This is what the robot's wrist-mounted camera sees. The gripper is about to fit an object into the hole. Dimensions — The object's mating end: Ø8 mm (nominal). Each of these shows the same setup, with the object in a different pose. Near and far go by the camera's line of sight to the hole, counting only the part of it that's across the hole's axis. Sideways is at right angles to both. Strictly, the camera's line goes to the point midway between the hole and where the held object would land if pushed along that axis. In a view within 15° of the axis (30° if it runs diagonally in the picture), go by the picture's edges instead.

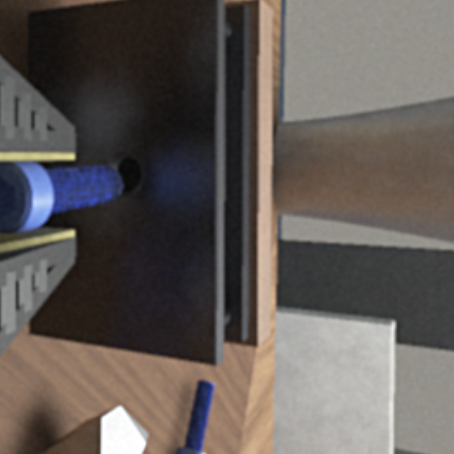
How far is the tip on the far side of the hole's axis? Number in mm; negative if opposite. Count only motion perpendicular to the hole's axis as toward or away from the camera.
+0.3

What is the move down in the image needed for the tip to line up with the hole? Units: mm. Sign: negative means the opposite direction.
-1.8

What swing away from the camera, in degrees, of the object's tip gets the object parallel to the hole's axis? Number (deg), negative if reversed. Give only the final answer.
+2

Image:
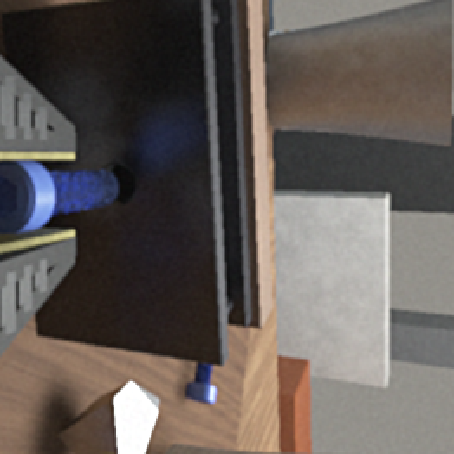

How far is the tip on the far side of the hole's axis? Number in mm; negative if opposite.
+1.2

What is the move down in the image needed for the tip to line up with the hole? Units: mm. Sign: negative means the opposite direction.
+0.7

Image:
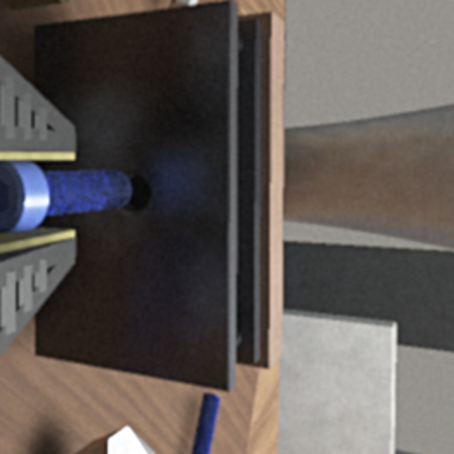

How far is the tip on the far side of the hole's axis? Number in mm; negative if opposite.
+0.9

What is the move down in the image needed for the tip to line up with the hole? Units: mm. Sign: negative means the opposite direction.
+1.2

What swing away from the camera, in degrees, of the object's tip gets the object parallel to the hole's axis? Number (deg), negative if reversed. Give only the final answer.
+8

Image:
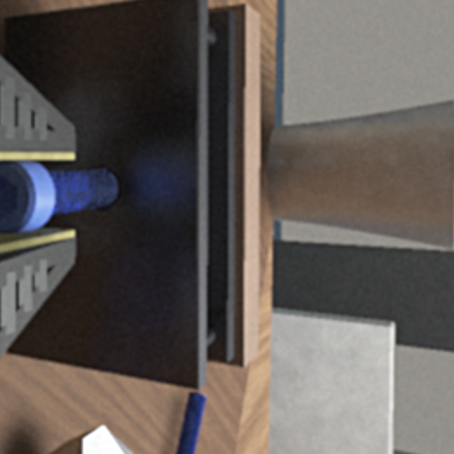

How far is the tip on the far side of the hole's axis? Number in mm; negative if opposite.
0.0

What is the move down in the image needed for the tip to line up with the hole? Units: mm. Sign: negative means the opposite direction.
0.0

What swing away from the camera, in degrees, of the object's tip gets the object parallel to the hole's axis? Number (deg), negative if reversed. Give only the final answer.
0

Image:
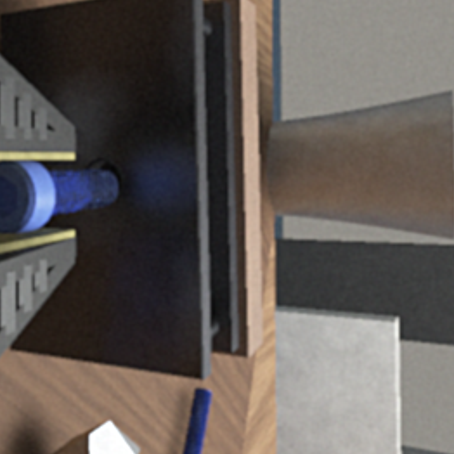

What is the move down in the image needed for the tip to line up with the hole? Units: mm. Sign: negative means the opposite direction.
-1.5

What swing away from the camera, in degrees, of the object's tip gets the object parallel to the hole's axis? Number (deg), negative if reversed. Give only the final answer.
0

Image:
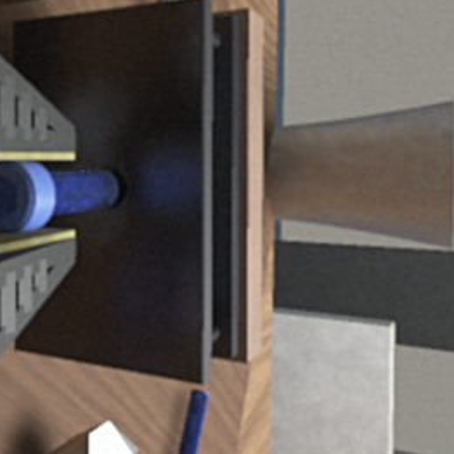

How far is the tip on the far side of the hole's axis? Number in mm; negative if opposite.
-0.1

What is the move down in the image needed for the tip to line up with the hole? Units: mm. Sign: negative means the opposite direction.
0.0

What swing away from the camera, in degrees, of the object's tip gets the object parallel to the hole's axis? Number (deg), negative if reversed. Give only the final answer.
0
